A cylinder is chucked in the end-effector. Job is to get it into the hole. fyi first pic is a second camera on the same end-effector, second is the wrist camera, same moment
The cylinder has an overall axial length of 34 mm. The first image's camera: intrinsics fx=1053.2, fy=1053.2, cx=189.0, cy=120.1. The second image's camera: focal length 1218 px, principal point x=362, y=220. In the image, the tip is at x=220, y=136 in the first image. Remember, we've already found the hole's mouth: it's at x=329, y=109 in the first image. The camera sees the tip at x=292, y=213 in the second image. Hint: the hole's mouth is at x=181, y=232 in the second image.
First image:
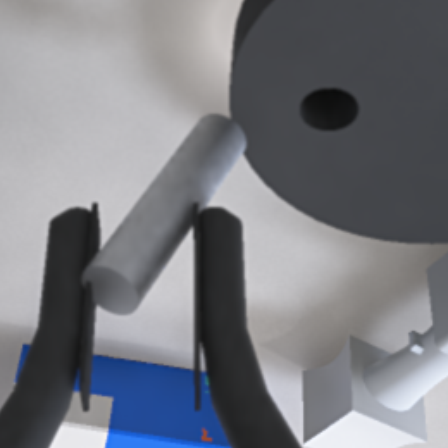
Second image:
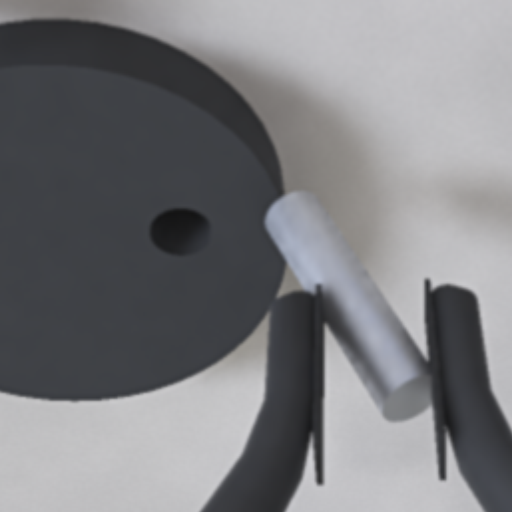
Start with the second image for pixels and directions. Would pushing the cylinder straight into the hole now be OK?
Not yet. Swing the cylinder's rear end 21° to the left and 5° nearer to the camera, pivoting on its tip. Move the cylinder 15.2 mm to the left and 5.0 mm further from the camera. Then push it straight in.
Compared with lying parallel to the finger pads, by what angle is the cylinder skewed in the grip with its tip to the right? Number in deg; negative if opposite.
-25
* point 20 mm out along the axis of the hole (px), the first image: x=332, y=212
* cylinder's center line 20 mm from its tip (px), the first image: x=161, y=219
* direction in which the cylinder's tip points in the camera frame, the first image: [0.42, -0.55, 0.72]
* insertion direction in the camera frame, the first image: [0.07, -0.69, 0.72]
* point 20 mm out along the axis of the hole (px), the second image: x=178, y=334
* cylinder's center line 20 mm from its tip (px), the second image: x=358, y=315
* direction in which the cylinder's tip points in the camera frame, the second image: [-0.45, -0.64, 0.63]
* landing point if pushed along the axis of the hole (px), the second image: x=291, y=201
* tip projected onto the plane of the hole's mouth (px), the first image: x=221, y=123
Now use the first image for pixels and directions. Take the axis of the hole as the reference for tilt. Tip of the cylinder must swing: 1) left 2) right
1
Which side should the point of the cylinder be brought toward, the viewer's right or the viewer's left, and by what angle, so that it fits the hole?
The viewer's left, 20°
